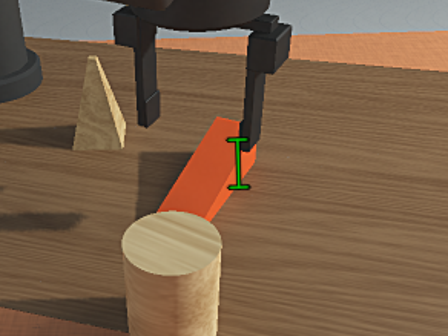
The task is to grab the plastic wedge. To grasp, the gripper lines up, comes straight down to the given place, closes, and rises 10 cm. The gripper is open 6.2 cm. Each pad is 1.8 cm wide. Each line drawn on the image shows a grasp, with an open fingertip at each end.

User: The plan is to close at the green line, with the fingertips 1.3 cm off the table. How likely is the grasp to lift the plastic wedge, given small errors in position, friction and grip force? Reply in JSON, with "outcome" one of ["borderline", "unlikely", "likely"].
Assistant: {"outcome": "unlikely"}
